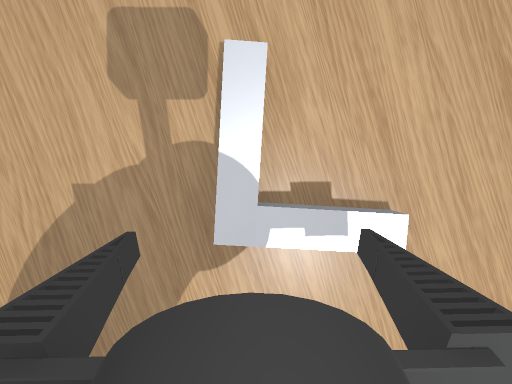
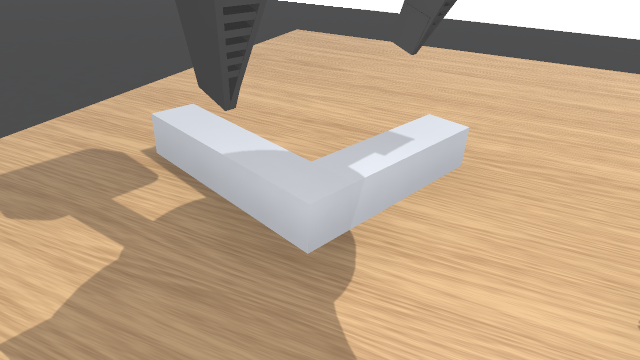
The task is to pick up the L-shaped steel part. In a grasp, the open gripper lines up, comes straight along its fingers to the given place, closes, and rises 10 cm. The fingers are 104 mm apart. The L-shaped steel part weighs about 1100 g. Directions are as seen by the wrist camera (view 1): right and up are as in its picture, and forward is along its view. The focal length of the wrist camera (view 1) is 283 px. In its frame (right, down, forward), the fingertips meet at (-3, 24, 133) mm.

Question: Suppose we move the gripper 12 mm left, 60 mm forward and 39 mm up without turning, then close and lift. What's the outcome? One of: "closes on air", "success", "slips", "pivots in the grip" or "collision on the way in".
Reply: success

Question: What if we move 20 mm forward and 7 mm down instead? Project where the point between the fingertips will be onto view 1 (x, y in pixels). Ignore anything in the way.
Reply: (250, 248)

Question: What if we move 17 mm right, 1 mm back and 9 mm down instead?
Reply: (285, 262)

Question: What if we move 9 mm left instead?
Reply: (230, 242)

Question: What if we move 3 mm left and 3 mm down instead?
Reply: (242, 248)
